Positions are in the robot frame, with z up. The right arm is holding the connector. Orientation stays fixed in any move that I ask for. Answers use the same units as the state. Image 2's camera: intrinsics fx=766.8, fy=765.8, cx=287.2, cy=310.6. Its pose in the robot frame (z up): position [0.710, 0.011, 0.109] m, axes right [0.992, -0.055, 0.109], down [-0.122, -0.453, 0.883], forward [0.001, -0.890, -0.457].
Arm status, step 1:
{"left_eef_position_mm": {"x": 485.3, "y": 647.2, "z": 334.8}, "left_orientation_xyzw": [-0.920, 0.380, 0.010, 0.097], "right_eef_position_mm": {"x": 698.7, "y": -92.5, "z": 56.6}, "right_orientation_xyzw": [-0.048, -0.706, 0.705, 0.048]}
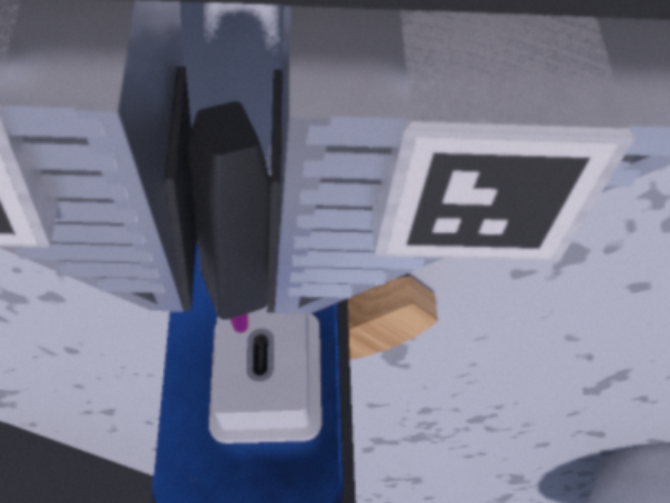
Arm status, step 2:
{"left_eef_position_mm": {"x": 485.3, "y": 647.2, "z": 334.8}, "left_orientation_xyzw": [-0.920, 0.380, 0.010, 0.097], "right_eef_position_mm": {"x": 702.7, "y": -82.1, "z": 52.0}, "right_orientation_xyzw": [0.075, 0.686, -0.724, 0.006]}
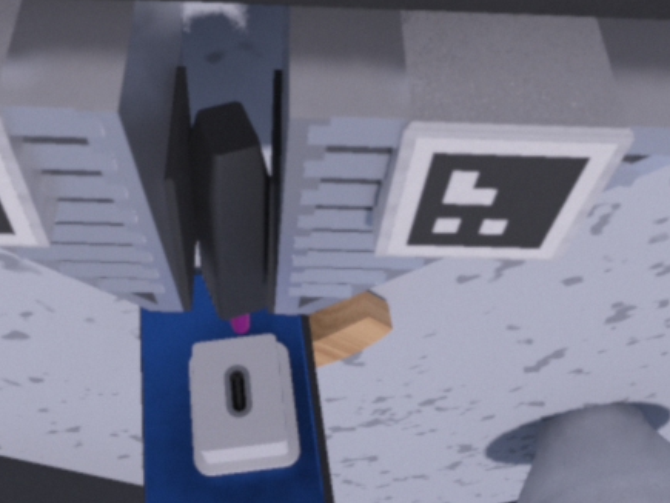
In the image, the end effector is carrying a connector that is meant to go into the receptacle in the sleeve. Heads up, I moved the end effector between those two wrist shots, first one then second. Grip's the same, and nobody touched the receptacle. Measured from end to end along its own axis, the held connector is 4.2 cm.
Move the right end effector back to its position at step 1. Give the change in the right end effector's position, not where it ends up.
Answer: {"x": -4.0, "y": -10.4, "z": 4.6}
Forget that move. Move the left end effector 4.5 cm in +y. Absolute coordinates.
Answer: {"x": 485.3, "y": 692.2, "z": 334.8}
